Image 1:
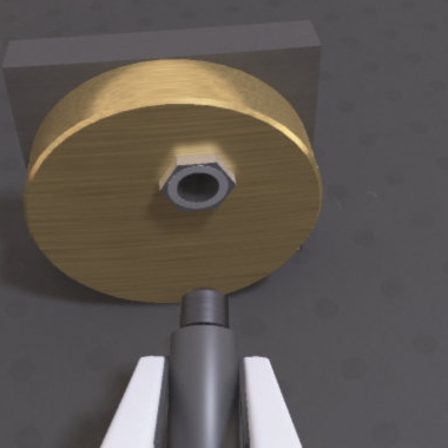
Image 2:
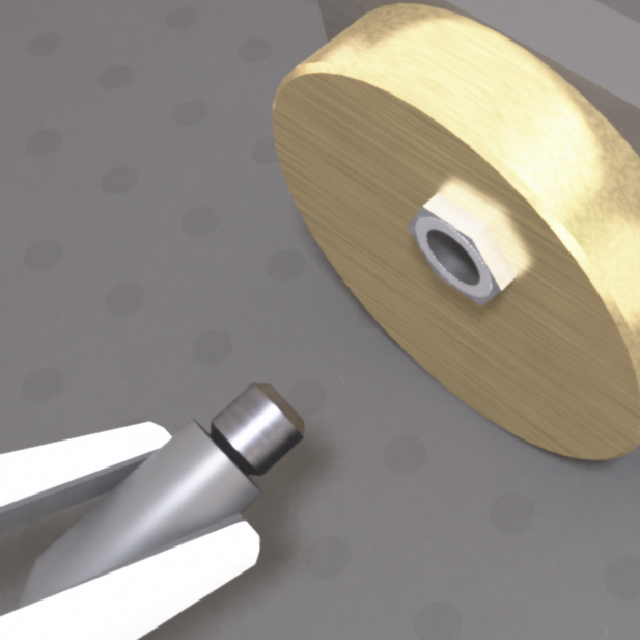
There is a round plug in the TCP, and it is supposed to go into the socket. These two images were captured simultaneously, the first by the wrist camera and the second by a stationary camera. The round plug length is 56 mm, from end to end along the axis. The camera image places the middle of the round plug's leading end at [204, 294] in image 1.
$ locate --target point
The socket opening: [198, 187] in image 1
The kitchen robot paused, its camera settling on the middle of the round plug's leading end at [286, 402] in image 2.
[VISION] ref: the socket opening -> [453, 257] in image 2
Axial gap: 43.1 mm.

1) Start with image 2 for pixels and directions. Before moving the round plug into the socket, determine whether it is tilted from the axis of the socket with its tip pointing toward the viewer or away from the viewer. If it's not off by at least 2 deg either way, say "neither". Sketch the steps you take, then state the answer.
If it were straight, the round plug would be seen about 77° from end-on
It's seen about 88° from end-on
Its rear end leans 88 - 77 = 11° away from the viewer, so its tip points toward the viewer
Final answer: toward

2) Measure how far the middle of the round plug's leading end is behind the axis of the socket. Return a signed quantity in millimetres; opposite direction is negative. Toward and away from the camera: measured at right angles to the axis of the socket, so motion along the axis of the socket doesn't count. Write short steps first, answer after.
Image 2: tip at [286, 402], socket at [453, 257]
Image 1: tip at [204, 294], socket at [198, 187]
Let g be the gap along the axis, d the offset away from image 2's camera, and s the offset downward in image 2
s ≈ -1.2 mm
In image 2 it looks 40.4 mm out along the axis: 0.92 g + 0.4 d = 40.4
In image 1 it looks -2.1 mm across the axis (right is positive): -0.56 d + 0.83 s = -2.1
Solving: g = 43.1 mm, d = 2.0 mm
Final answer: 2.0

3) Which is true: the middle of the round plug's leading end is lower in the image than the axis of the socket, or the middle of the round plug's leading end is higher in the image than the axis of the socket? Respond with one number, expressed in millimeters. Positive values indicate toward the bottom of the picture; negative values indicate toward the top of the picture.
-1.2
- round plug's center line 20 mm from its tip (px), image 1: [204, 357]
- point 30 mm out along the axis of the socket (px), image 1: [207, 256]
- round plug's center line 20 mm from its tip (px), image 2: [202, 479]
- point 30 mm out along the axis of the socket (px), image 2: [344, 358]
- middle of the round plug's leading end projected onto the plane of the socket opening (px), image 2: [446, 255]
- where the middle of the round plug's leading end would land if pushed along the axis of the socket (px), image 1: [192, 190]
